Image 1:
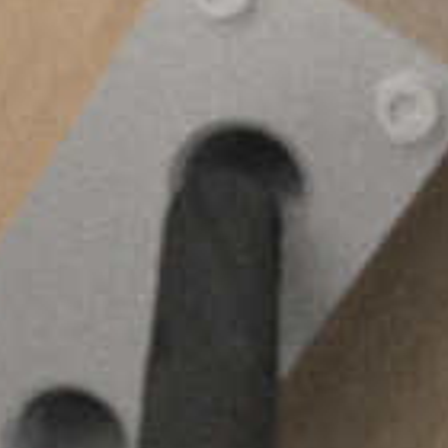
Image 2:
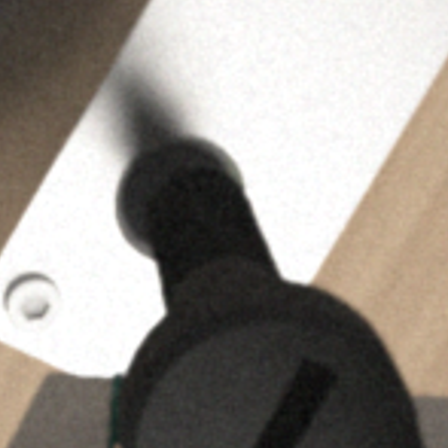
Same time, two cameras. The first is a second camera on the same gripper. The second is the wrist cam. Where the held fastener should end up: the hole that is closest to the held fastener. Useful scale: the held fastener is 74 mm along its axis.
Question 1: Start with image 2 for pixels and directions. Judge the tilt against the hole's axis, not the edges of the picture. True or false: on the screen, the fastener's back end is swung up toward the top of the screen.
True
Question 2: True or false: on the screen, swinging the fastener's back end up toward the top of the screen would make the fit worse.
True
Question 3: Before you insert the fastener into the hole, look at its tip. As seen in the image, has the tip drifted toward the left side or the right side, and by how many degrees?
The right side, 11 degrees
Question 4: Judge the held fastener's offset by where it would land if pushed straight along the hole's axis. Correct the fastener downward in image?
Yes
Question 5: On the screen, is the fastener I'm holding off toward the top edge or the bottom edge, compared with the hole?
top
